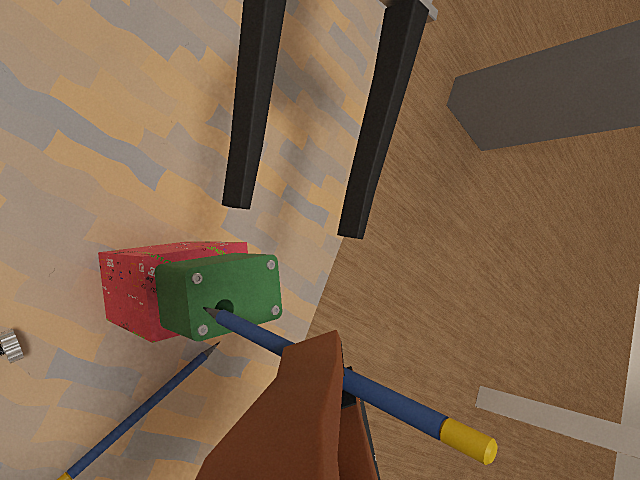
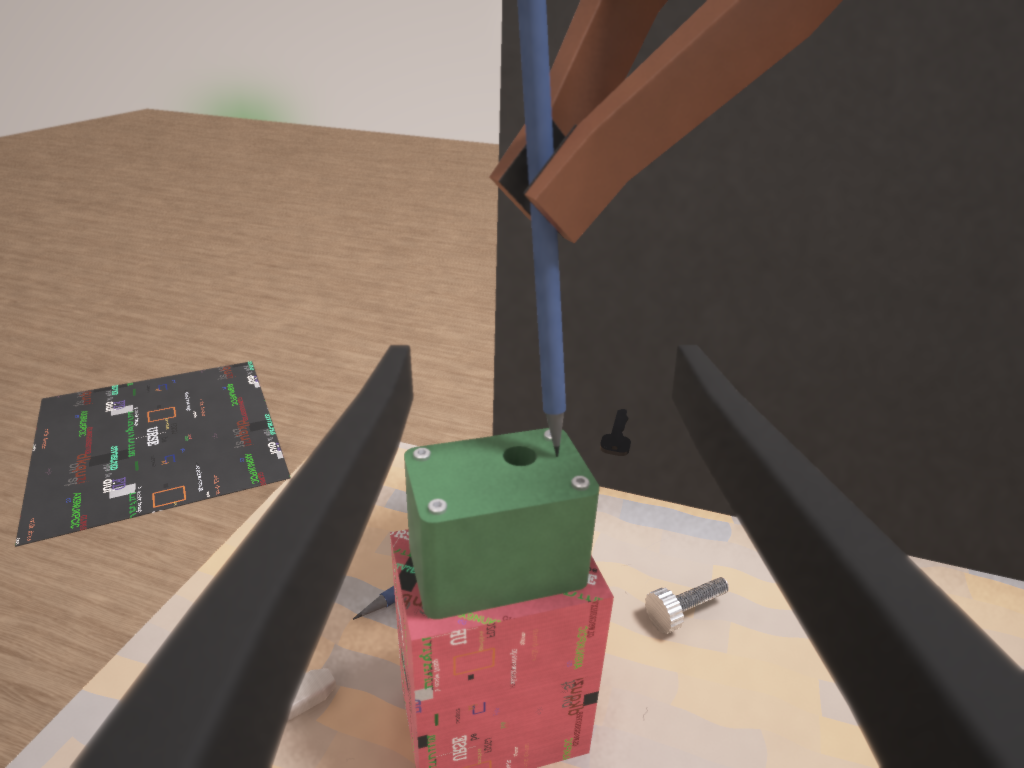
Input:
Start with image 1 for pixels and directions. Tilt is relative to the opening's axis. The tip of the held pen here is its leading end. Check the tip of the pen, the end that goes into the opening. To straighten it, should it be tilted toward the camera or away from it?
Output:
Away from it

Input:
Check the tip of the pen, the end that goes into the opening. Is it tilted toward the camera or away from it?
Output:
Toward the camera

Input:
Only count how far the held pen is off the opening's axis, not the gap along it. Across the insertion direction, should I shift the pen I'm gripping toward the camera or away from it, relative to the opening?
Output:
I should shift it away from the camera.

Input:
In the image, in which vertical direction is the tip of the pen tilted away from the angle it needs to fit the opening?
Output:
Up

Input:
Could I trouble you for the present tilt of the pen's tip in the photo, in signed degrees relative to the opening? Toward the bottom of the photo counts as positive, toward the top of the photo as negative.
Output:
-7°
